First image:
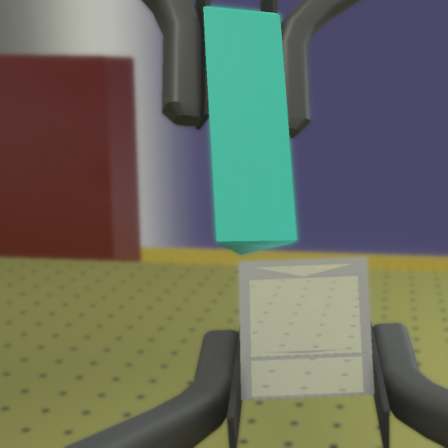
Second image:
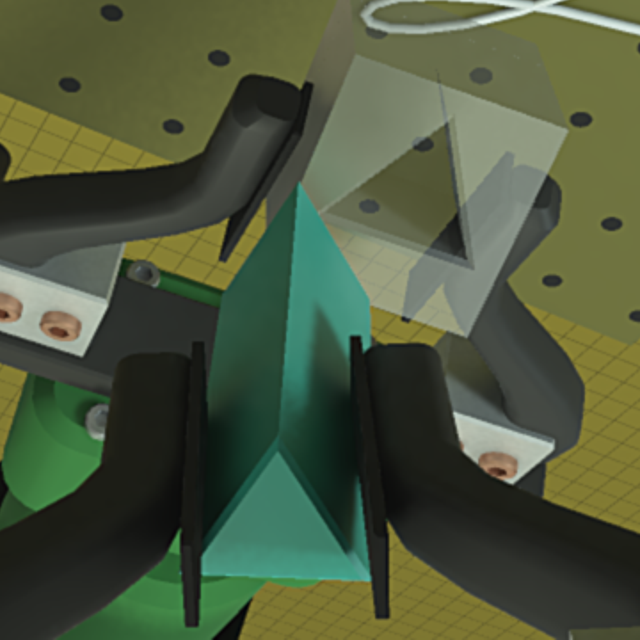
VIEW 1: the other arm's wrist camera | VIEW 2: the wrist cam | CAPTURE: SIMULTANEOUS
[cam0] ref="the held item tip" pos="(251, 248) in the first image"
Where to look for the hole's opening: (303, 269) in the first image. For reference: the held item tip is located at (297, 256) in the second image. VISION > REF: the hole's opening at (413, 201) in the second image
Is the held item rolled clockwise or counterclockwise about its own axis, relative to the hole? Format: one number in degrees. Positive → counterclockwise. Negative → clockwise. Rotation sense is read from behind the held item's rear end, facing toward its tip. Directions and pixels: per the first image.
19.7

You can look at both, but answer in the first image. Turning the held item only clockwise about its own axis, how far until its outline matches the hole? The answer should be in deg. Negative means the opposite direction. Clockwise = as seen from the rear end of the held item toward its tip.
19.7

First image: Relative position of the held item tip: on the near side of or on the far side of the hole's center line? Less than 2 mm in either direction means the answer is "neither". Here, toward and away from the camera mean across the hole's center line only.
near side

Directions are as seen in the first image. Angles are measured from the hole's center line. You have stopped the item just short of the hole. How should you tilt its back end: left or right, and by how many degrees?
Right, 2.4°

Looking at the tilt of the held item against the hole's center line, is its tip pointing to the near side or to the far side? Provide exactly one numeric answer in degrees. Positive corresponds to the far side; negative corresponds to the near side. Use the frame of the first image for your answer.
0.1

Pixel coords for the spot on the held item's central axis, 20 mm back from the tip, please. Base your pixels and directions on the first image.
(244, 144)

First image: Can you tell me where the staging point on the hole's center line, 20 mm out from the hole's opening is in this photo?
(299, 170)

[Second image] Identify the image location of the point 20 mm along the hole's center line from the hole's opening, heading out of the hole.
(428, 299)

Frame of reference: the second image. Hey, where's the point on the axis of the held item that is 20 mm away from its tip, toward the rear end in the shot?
(289, 359)

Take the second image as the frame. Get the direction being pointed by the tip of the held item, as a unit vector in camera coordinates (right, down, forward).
[0.04, -0.40, 0.91]

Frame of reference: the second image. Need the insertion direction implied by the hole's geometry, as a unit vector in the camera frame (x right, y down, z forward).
[0.00, -0.41, 0.91]

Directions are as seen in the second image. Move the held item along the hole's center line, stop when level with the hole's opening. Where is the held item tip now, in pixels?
(296, 242)

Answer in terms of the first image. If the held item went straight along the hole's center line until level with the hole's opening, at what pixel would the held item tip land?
(251, 264)

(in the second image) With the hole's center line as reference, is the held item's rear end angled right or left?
left

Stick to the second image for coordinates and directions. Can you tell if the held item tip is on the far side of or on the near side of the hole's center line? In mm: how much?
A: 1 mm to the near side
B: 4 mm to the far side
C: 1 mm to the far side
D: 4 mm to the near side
B

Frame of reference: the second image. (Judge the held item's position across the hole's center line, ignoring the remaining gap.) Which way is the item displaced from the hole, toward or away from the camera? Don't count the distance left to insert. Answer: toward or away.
away
